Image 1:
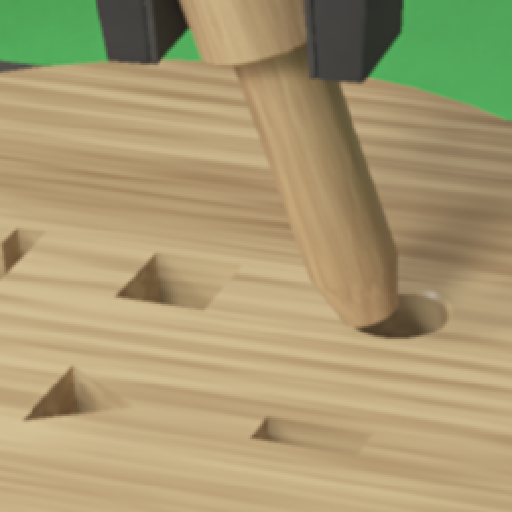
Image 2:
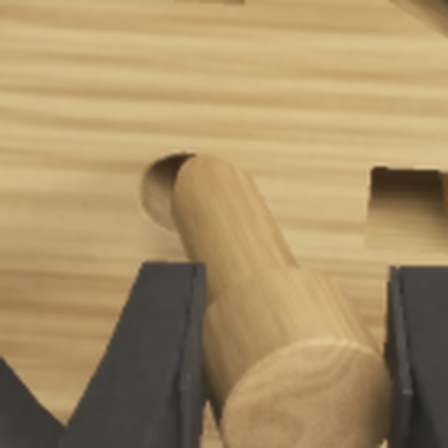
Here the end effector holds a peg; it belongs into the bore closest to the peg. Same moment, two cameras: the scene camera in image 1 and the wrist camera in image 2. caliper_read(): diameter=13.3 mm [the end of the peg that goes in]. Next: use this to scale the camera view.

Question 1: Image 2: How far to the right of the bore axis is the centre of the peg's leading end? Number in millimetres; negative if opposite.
2.4
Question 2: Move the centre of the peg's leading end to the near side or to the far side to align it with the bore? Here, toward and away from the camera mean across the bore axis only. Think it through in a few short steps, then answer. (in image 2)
Image 2: tip at [203, 178], bore at [184, 196]
Image 1: tip at [370, 312], bore at [400, 313]
Let g be the gap along the axis, d the offset away from image 2's camera, and s the offset to the right in image 2
s ≈ 2.4 mm
In image 2 it looks -3.3 mm out along the axis: 0.47 g + 0.88 d - 0.01 s = -3.3
In image 1 it looks 0.4 mm out along the axis: 0.87 g + 0.44 d + 0.24 s = 0.4
Solving: g = 2.3 mm, d = -5.0 mm
=> Far side
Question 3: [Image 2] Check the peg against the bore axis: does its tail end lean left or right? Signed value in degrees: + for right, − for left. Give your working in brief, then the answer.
Tip at [203, 178]
50 mm back along its center line: [286, 361]
If it were straight, that would be at [174, 367]
The difference has a component of 110.5 px right
At about 8.33 px/mm, that's 110.5 / 8.33 = 13.3 mm
Its tail end leans asin(13.3 / 50) = 15° that way, so its tip points left
=> 15
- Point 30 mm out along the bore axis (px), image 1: [391, 131]
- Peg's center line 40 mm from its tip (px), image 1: [284, 66]
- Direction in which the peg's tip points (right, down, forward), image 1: [0.31, 0.87, 0.39]
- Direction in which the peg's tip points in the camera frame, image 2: [-0.25, -0.46, 0.85]
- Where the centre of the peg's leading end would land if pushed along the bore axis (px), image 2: [204, 172]
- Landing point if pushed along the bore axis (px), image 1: [371, 325]
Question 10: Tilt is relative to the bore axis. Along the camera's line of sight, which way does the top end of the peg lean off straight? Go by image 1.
Away from the camera
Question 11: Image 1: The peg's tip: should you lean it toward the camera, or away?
away
